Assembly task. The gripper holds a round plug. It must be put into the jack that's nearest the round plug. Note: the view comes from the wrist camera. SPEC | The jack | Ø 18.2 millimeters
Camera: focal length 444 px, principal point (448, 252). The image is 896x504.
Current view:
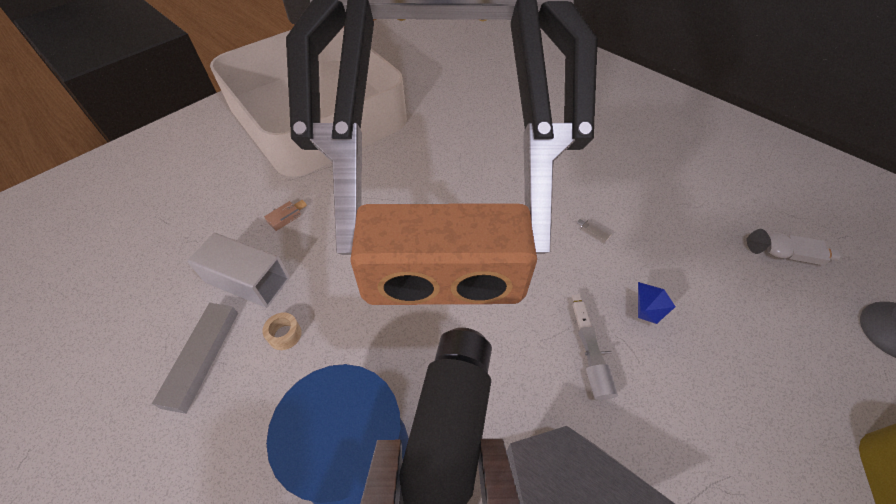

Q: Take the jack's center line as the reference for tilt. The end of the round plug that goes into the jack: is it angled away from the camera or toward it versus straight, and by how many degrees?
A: Away from the camera, 5°
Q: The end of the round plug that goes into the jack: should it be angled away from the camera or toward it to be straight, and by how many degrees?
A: Toward the camera, 5°
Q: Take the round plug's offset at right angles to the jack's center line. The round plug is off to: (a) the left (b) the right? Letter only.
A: a
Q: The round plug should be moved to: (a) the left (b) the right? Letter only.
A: b
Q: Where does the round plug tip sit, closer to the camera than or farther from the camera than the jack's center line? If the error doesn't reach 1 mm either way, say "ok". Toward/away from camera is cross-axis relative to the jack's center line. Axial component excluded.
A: Farther
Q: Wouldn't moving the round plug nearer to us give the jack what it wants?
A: Yes
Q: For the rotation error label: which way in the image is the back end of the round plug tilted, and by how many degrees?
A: Left, 13°
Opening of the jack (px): (481, 288)
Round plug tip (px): (467, 337)
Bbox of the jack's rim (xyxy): [456, 274, 506, 300]
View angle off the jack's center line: 59°
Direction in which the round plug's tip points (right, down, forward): [0.21, -0.75, 0.62]
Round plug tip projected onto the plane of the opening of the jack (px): (465, 292)
